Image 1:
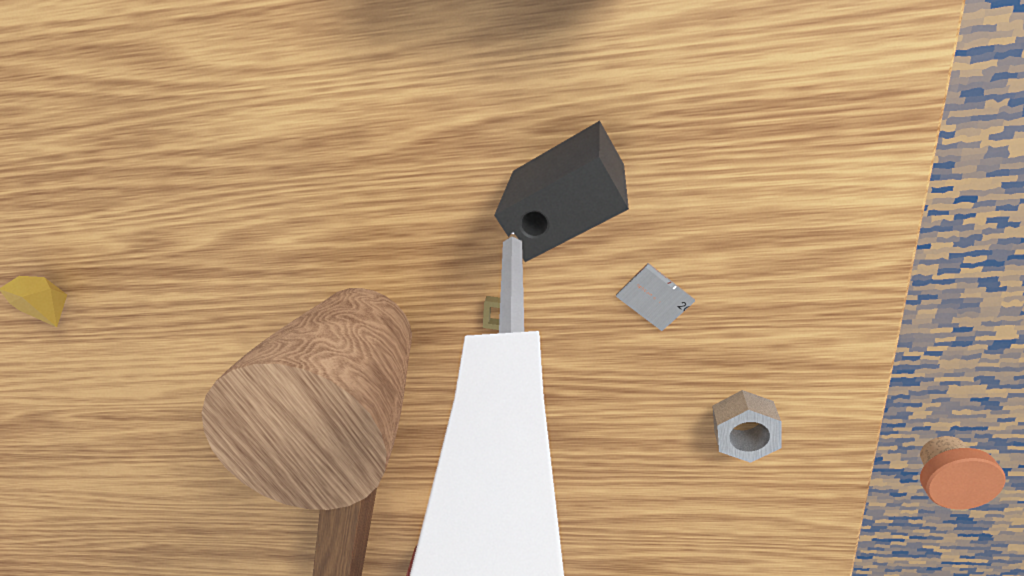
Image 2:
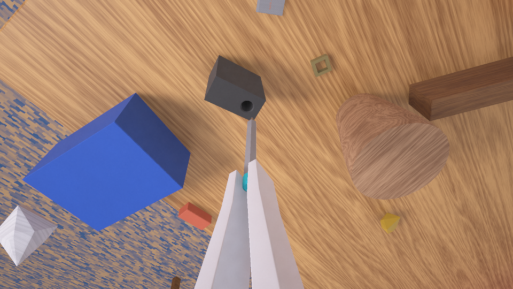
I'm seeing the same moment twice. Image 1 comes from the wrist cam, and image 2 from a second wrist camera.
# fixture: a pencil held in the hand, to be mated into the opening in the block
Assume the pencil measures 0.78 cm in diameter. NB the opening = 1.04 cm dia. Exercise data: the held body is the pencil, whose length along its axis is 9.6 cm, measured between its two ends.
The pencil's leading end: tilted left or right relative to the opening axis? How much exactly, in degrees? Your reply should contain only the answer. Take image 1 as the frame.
7 degrees left
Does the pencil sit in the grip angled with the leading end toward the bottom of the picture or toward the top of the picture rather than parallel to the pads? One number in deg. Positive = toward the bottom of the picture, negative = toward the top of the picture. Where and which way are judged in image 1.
0
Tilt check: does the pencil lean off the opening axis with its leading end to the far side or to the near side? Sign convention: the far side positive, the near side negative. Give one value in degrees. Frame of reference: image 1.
2
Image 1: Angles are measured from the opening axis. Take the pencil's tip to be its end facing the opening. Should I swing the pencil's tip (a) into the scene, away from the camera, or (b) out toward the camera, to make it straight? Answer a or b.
b
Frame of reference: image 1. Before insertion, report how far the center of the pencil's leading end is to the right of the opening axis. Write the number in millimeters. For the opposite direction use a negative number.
-7.0
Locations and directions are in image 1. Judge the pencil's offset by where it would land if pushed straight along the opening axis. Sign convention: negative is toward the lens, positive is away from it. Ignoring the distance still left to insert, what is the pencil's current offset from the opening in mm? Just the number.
2.1
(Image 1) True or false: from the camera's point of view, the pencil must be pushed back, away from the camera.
False
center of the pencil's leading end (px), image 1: (512, 233)
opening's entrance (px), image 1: (534, 224)
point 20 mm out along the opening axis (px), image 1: (528, 245)
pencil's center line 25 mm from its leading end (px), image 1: (512, 261)
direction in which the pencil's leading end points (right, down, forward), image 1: [0.00, -0.47, 0.88]
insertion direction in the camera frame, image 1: [0.13, -0.47, 0.87]
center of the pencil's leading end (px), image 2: (252, 117)
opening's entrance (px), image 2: (247, 106)
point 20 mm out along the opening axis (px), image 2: (248, 117)
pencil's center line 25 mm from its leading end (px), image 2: (251, 130)
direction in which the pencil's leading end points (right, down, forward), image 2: [0.00, -0.47, 0.88]
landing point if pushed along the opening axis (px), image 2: (251, 112)
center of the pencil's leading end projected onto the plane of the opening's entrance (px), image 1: (515, 224)
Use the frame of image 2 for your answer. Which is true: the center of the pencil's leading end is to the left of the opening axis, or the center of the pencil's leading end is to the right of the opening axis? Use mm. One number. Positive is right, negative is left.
3.2
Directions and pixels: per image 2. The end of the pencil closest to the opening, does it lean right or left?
It leans right.
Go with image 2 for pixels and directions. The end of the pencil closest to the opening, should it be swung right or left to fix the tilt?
It should be swung left.
